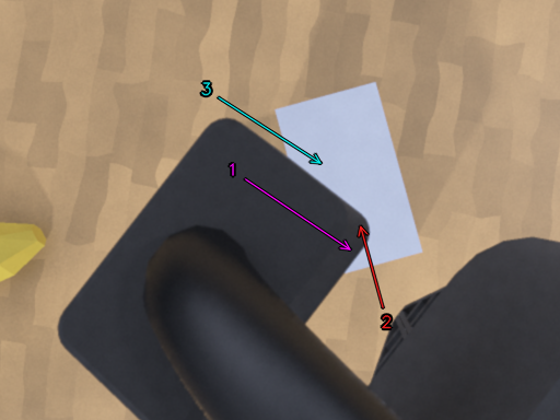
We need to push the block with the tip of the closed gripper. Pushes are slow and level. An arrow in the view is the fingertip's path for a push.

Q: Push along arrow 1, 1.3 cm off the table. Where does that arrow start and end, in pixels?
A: From (245, 179) to (349, 249)

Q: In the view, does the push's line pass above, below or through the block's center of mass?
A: Below it

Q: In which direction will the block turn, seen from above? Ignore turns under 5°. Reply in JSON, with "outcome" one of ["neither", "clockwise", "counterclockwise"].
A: {"outcome": "counterclockwise"}
